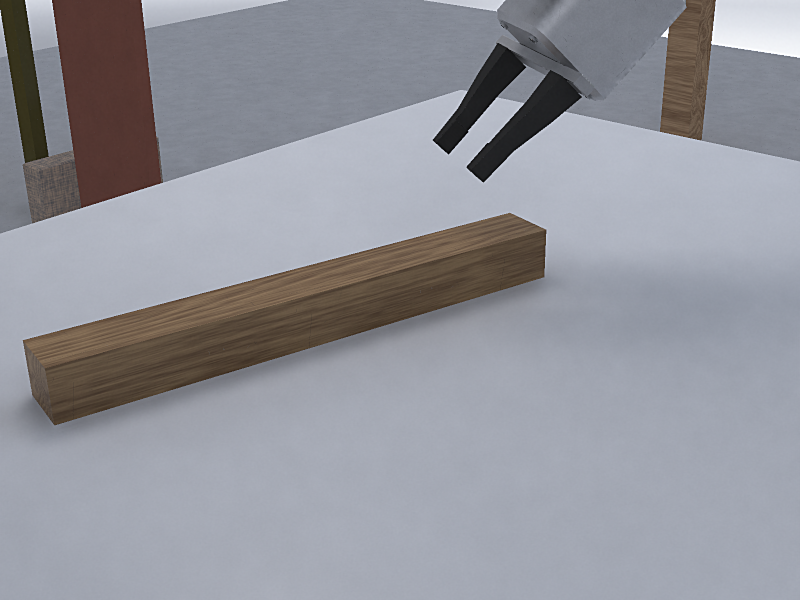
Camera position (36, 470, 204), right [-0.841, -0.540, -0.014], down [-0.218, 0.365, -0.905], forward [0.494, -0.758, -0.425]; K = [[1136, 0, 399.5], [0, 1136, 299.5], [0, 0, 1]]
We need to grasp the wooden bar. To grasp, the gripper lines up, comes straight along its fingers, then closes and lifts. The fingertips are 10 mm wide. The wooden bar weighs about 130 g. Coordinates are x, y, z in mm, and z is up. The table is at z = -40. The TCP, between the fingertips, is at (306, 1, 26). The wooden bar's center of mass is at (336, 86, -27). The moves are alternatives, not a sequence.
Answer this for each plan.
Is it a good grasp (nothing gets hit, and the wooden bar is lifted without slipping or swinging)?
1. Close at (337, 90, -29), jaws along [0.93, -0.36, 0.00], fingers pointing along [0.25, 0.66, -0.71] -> Yes
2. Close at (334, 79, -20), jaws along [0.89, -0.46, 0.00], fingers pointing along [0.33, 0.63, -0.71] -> Yes
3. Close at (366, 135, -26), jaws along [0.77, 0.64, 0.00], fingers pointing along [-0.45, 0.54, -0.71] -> No
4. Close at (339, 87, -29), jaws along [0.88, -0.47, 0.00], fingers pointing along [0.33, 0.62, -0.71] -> Yes
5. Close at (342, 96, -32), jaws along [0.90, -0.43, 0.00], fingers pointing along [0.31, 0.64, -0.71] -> Yes
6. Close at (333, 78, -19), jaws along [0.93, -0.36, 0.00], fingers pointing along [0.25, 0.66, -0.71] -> Yes
